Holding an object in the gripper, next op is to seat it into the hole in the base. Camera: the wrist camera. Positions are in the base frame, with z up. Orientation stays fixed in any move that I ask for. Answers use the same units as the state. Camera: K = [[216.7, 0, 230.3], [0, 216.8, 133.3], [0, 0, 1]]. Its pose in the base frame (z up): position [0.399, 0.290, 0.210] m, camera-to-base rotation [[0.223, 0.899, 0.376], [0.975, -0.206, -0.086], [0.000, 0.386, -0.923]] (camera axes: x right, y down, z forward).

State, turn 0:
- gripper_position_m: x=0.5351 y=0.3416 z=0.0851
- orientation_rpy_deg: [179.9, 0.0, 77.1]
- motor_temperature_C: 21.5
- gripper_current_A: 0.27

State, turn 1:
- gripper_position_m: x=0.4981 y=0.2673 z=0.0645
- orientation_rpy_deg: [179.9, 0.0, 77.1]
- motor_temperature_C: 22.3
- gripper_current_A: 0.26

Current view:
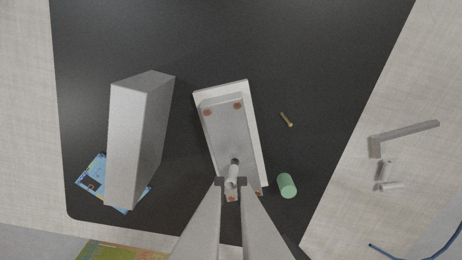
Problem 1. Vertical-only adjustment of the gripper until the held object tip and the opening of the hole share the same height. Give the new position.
x=0.4981 y=0.2673 z=0.0545
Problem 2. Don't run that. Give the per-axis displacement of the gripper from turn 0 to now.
x=-0.0370 y=-0.0743 z=-0.0206
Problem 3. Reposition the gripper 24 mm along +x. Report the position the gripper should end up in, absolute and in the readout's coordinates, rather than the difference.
x=0.5221 y=0.2673 z=0.0645
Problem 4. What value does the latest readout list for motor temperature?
22.3 C
